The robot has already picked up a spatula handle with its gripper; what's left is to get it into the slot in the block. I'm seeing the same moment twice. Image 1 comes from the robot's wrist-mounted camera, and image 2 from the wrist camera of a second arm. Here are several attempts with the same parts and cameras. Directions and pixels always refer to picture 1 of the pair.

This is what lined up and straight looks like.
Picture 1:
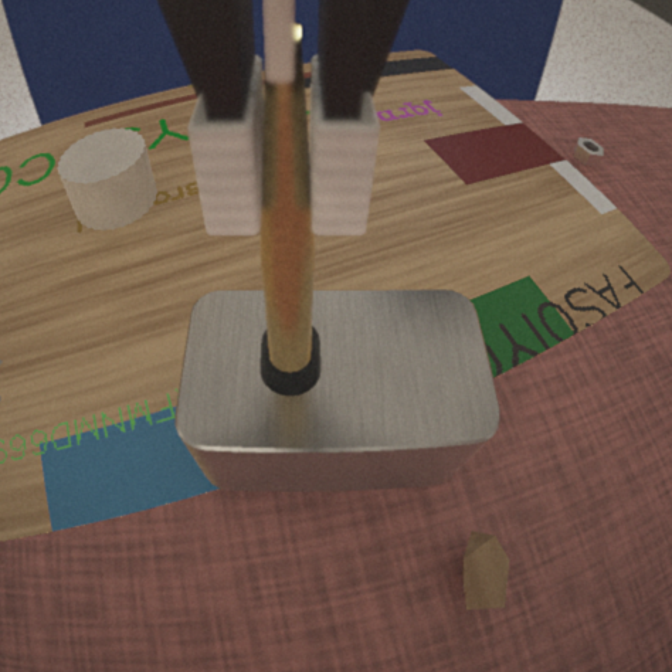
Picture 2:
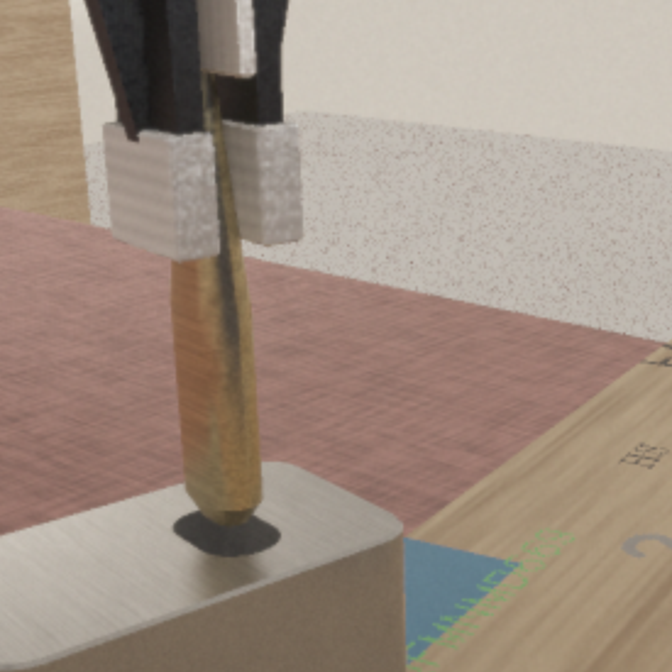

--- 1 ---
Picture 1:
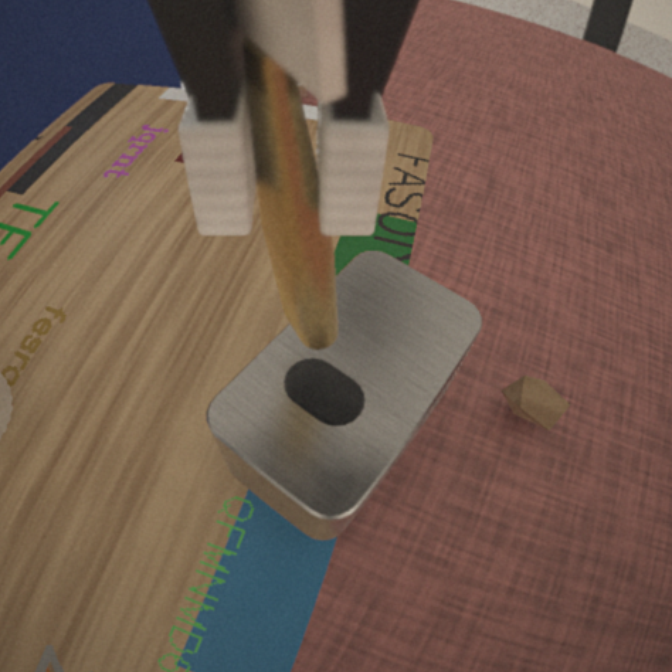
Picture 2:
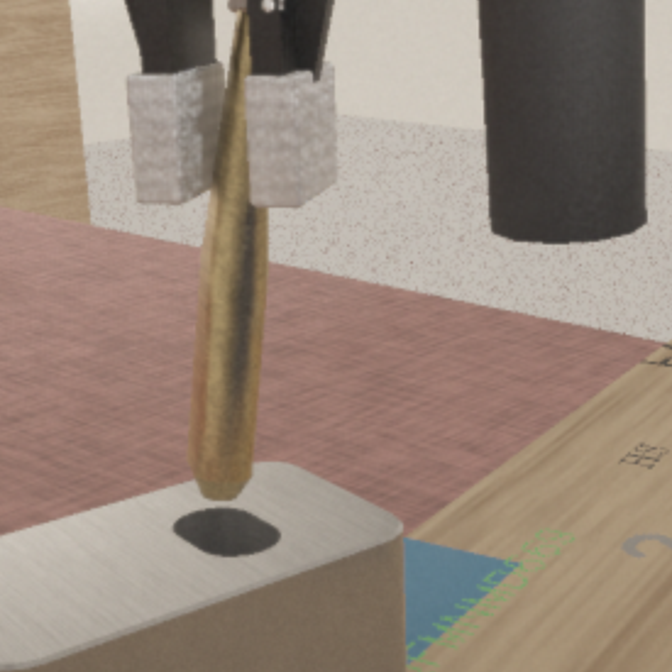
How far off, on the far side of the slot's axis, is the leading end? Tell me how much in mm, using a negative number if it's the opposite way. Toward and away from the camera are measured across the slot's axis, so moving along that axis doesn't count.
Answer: 11
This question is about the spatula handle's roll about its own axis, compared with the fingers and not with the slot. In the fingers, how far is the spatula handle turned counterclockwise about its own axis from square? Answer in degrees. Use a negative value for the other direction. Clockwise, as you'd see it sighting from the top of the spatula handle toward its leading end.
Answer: 29
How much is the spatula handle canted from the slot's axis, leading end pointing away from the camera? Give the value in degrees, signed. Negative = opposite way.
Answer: 7
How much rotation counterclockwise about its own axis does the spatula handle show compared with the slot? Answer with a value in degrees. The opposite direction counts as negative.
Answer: -22
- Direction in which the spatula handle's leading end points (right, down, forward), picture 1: [0.10, 0.56, 0.82]

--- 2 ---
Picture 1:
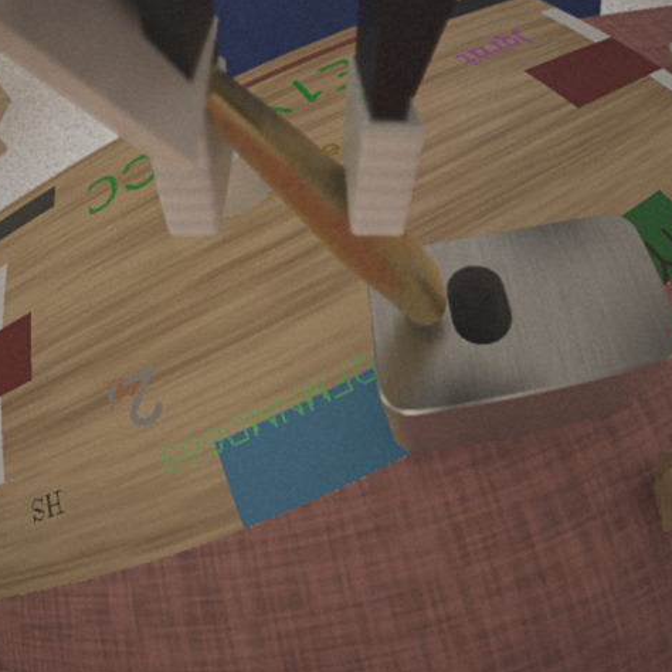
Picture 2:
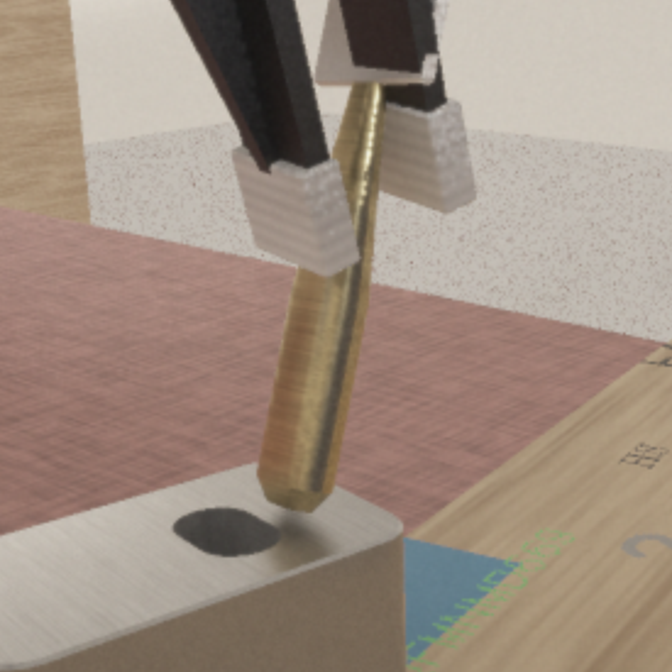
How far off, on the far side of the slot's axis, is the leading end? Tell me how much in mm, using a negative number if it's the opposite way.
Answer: 0
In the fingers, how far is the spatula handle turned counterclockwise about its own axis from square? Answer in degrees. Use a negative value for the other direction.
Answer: 4
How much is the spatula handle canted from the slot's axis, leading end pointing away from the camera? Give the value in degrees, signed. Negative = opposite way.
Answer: 10
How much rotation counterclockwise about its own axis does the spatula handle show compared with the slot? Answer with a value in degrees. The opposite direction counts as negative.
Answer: 0
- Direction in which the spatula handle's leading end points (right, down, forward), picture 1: [0.58, 0.40, 0.71]

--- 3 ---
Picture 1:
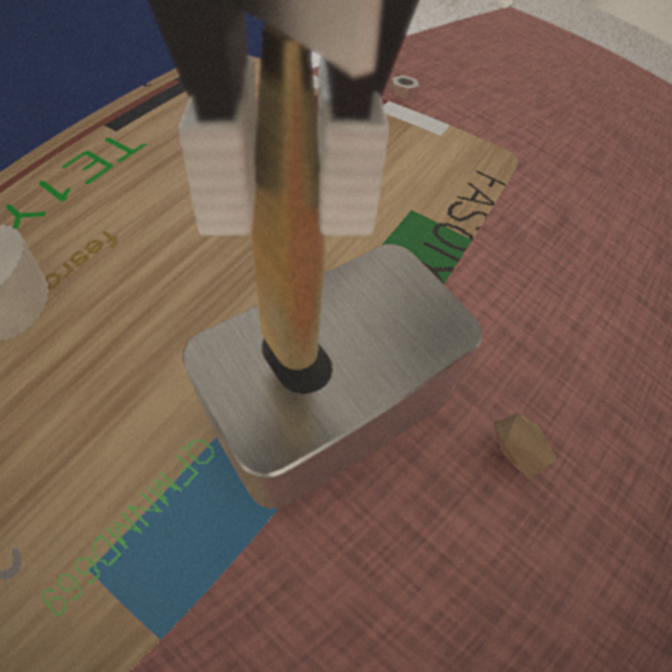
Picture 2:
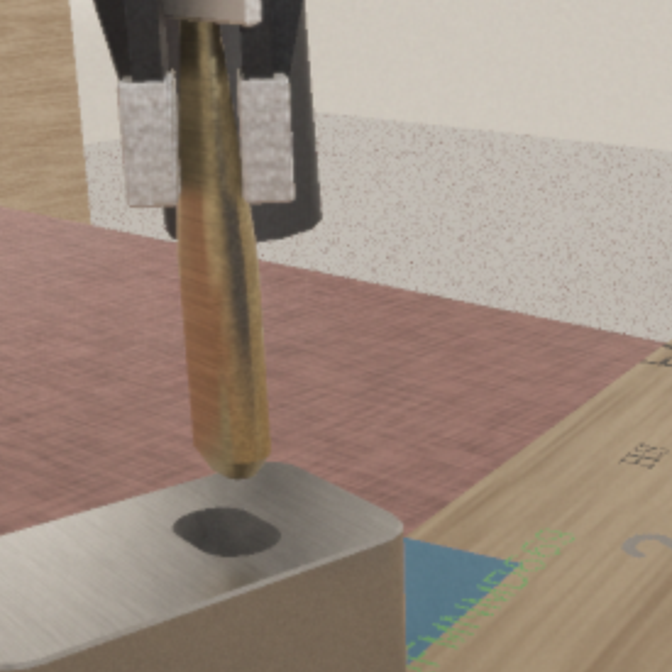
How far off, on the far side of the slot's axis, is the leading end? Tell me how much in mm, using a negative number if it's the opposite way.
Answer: -3
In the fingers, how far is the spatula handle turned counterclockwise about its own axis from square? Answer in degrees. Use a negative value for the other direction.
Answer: 32
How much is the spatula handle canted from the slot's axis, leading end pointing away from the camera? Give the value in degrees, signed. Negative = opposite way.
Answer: 0
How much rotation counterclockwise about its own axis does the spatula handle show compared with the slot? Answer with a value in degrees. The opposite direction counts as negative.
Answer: 0
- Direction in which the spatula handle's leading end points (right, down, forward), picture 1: [-0.01, 0.66, 0.75]

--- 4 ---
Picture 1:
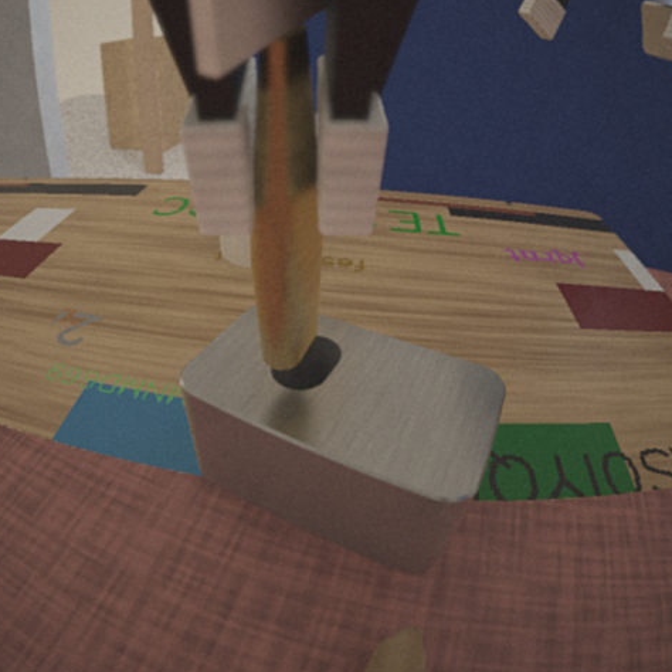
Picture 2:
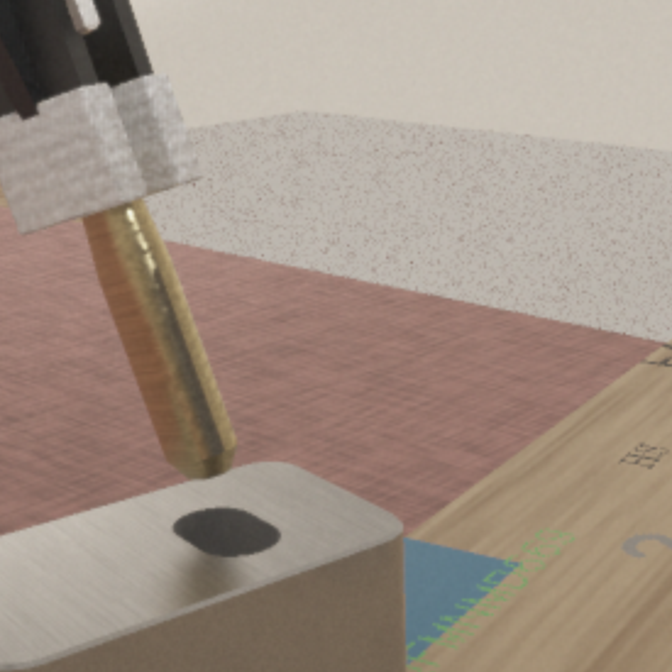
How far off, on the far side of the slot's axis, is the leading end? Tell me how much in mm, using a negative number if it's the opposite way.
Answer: -5
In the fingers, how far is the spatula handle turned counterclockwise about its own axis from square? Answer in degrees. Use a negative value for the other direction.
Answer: -28
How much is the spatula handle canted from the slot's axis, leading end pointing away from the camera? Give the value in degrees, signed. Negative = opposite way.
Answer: 19
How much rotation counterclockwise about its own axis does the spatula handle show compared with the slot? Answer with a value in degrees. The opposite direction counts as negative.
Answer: 2
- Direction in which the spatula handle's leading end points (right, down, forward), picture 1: [0.00, 0.66, 0.75]
